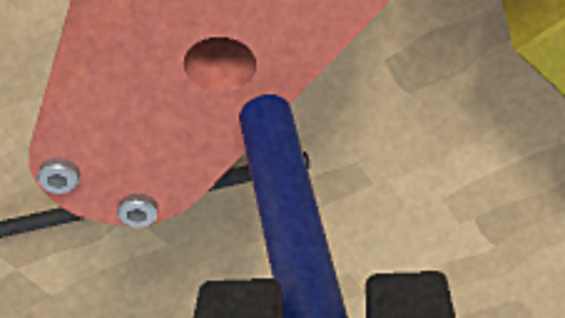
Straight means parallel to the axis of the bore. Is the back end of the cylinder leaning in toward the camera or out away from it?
toward
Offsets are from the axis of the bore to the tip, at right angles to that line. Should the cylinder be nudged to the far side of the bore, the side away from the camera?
No
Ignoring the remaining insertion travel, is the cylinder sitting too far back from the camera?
Yes.
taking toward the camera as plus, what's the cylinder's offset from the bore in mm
-6.4 mm
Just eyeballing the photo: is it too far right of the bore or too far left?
It's too far right.
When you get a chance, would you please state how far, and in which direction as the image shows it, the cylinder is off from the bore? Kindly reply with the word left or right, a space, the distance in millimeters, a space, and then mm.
right 5.2 mm
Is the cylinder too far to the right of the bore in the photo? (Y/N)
Y
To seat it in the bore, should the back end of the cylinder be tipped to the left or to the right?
left
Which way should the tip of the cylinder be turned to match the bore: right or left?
Right
